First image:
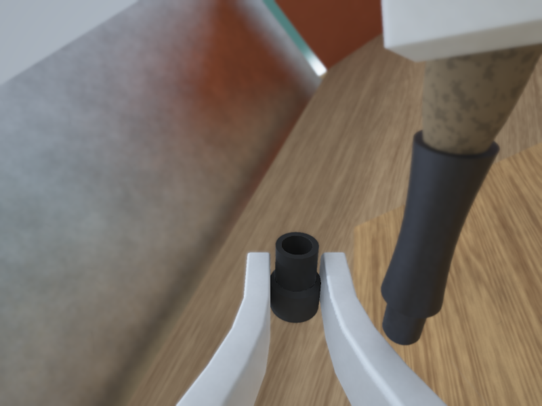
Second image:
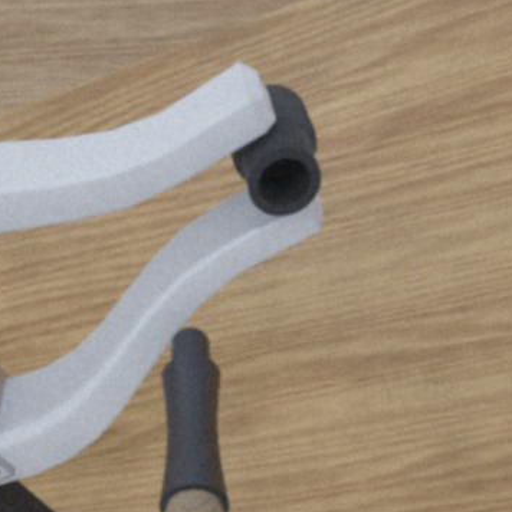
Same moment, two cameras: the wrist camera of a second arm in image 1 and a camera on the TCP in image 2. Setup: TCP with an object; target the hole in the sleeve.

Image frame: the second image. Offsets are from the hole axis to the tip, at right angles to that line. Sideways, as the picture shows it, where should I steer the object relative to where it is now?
Further right
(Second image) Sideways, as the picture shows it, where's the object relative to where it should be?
Too far left
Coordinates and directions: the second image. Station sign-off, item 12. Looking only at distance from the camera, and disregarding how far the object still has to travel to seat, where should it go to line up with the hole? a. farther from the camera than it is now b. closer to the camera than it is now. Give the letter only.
b
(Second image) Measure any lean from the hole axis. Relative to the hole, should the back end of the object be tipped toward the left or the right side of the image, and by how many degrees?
Toward the right side, 1.9 degrees
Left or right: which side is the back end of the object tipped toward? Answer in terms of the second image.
Left
